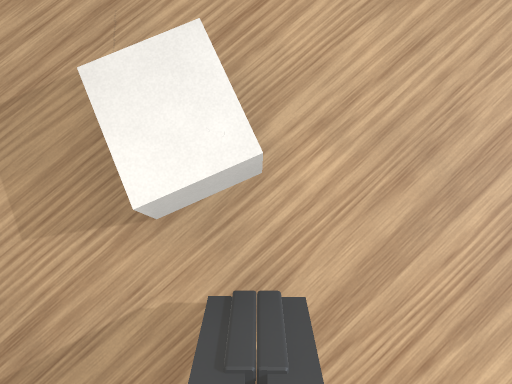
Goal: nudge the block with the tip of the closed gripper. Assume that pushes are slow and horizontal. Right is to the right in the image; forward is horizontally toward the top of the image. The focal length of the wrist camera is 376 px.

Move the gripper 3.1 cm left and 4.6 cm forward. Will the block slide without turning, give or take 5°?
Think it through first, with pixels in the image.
The push goes from [256, 312] to [162, 167].
In the image, it goes mostly up.
The center of mass is at [176, 124].
The push's line passes left of the center of mass.
Pushing up, left of the center of mass, turns it clockwise.
Answer: No.
